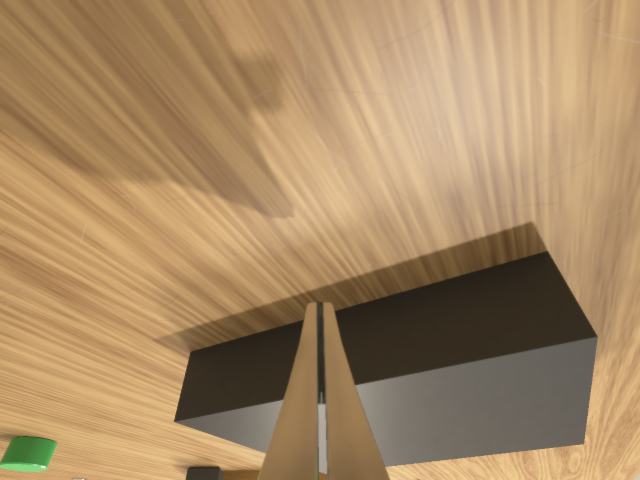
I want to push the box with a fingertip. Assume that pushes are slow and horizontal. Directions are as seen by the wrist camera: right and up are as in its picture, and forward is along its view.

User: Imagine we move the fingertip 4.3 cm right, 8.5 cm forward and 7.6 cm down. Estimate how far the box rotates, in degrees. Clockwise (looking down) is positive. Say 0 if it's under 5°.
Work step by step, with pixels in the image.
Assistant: The push goes from (319, 306) to (390, 406).
In the image, it goes mostly down.
The center of mass is at (398, 400). Projected to the push's height, it's at (401, 420).
The push's line passes through the center of mass.
Pushing down, through the center of mass, slides it with almost no turn.
Answer: 0

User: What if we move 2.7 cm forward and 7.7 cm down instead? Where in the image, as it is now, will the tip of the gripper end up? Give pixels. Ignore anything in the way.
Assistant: (319, 470)

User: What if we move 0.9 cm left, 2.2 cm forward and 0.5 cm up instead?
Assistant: (299, 285)

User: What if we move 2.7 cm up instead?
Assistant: (319, 233)
